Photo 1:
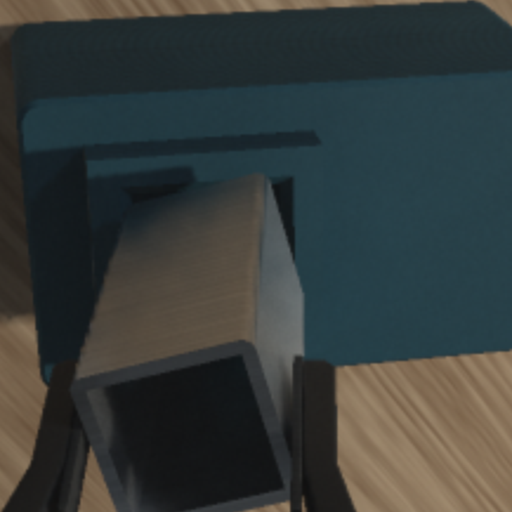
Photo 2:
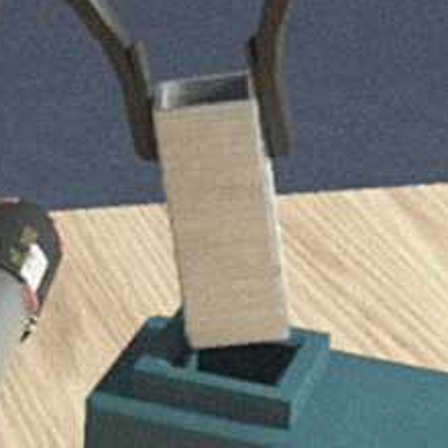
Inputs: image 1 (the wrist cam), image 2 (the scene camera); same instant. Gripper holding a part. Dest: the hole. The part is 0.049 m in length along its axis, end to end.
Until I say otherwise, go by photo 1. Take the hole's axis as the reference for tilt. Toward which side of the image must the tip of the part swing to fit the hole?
Left
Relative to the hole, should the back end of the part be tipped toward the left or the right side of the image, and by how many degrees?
Toward the right side, 11 degrees
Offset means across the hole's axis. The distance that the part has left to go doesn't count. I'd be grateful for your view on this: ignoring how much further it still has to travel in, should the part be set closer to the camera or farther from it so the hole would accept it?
farther
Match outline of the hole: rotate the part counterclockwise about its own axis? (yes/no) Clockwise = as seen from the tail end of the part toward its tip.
no
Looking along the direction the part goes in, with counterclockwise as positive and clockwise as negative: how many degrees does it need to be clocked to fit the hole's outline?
-15°
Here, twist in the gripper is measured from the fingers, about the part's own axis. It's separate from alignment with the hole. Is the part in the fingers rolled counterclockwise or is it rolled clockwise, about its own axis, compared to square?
counterclockwise
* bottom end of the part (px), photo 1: (214, 256)
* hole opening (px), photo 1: (210, 262)
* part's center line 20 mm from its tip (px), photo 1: (205, 321)
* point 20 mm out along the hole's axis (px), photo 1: (231, 324)
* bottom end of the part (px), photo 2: (239, 323)
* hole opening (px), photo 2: (233, 350)
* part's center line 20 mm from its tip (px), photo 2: (225, 229)
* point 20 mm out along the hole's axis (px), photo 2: (239, 258)
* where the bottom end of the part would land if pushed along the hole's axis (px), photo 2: (238, 344)
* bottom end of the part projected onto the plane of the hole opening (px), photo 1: (210, 243)
